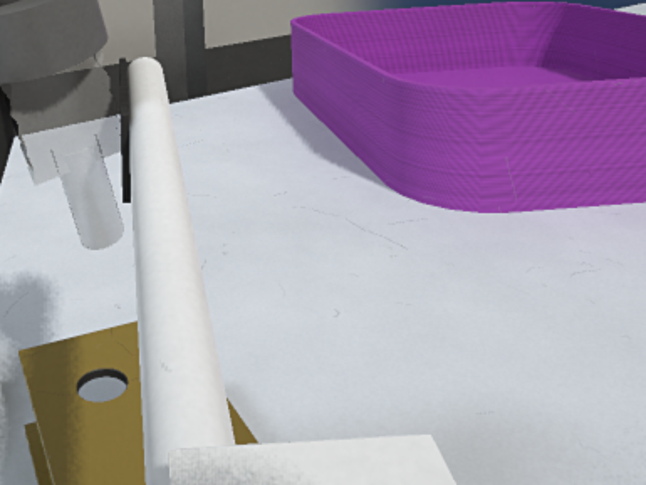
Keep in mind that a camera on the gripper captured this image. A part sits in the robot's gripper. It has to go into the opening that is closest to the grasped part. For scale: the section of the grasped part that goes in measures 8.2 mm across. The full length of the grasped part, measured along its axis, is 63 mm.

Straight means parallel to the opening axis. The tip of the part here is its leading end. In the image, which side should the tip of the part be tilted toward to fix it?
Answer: Left

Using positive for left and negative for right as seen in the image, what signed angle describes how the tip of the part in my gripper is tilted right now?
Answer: -12°

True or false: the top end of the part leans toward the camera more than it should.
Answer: True

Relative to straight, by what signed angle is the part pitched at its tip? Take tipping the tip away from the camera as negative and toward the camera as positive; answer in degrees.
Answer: -10°

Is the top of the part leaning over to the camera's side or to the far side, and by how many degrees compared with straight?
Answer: To the camera's side, 10 degrees.

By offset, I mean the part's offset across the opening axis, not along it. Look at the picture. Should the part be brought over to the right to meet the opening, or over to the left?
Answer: left

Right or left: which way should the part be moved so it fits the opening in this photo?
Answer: left

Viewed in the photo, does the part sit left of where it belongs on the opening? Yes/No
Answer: No
